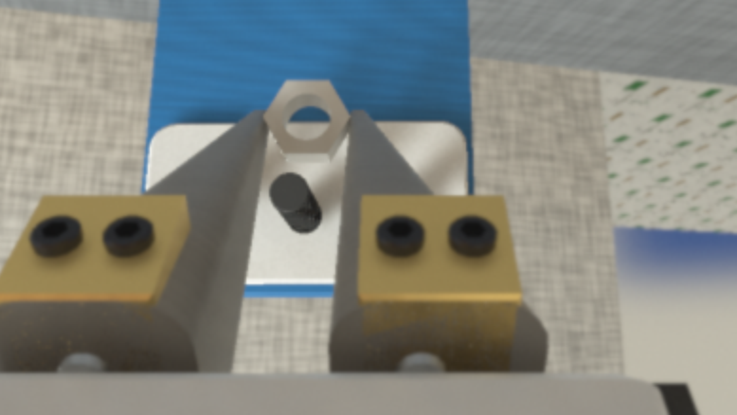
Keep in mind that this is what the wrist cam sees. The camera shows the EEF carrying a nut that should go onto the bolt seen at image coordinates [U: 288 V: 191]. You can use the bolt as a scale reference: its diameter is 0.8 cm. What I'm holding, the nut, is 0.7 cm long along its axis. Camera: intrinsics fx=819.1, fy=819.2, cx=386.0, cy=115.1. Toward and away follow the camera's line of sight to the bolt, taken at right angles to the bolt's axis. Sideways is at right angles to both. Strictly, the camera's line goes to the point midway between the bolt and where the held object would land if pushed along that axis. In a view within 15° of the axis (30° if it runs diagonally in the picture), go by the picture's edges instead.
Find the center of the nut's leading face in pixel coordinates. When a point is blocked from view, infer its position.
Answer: [310, 128]
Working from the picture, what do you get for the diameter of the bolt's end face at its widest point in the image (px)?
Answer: 41
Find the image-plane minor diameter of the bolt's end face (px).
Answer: 38
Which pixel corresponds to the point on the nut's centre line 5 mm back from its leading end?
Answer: [307, 119]
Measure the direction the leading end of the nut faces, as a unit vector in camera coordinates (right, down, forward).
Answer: [0.00, 0.31, 0.95]
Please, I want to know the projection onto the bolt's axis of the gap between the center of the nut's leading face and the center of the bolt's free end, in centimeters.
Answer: 1.45
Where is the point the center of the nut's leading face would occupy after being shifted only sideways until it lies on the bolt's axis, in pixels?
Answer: [276, 173]
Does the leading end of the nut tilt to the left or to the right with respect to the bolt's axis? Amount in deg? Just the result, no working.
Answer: 1° left
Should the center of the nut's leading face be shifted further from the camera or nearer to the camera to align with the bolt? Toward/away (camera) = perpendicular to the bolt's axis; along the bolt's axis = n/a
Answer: nearer
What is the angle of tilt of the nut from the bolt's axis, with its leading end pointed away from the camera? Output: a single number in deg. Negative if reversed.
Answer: 1
